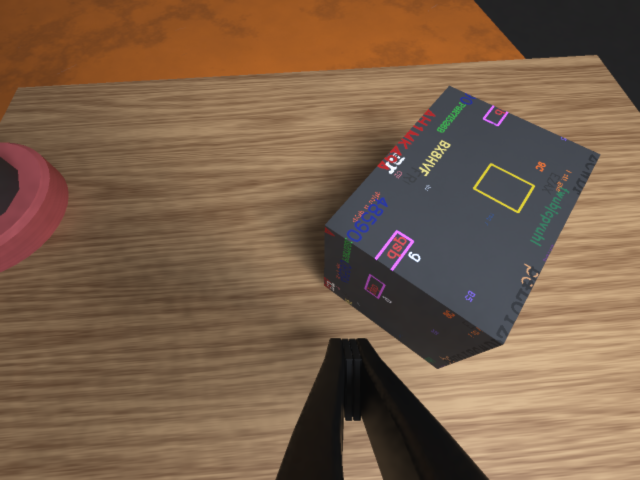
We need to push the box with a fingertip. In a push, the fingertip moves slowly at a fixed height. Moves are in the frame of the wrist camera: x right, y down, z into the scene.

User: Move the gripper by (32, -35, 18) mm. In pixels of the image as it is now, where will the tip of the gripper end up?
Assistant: (416, 269)

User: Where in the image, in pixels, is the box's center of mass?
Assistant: (443, 229)

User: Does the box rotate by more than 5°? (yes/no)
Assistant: no

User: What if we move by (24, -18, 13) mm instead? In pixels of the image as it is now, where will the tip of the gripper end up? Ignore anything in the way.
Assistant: (401, 311)

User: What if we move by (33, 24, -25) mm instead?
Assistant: (458, 468)

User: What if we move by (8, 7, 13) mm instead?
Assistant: (363, 368)
